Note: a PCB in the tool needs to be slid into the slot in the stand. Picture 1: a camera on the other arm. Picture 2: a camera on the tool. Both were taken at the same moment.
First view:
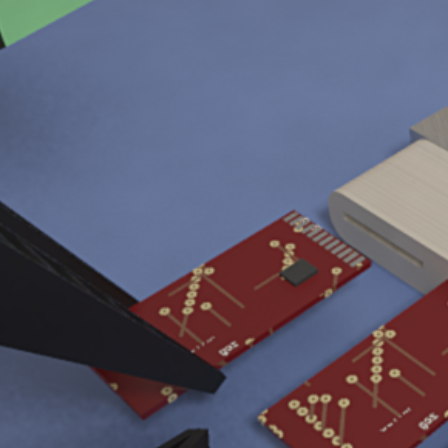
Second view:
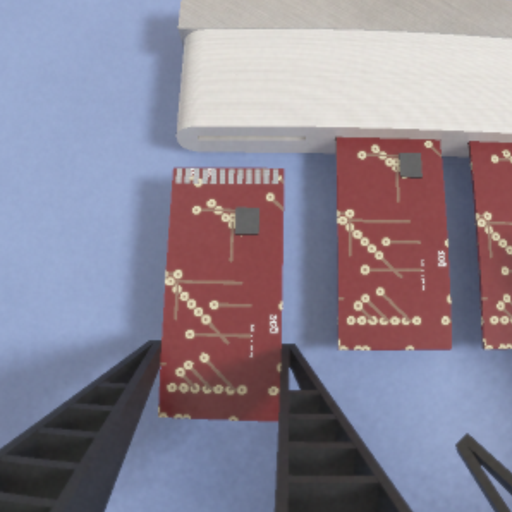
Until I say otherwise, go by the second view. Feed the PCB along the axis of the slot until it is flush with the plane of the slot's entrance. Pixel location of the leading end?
(230, 130)

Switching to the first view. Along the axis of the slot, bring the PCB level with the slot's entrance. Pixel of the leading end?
(365, 215)

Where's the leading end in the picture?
(332, 236)

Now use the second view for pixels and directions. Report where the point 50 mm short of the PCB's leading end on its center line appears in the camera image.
(219, 390)

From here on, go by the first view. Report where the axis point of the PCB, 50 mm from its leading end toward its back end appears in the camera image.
(133, 363)

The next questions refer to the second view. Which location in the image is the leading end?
(228, 168)

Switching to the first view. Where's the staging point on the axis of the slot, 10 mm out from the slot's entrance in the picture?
(348, 261)

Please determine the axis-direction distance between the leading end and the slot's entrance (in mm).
9.9 mm

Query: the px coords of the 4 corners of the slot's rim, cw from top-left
(342, 210), (423, 262), (423, 270), (343, 218)

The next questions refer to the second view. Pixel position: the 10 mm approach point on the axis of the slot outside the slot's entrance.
(250, 176)

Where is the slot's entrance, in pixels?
(251, 137)

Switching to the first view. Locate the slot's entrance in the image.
(381, 239)

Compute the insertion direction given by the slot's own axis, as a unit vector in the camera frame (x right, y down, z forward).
[0.70, -0.50, 0.51]

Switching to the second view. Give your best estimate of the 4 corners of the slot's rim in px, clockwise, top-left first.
(197, 135), (306, 136), (305, 140), (198, 139)

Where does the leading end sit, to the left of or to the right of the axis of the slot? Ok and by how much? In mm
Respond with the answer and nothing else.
left, 5.1 mm

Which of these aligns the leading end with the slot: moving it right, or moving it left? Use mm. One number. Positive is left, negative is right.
-5.1

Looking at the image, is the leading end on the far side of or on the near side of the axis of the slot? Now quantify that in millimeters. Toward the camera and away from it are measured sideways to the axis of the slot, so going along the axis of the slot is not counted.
near side, 3.9 mm

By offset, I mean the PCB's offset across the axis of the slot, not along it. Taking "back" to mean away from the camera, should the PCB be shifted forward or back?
back
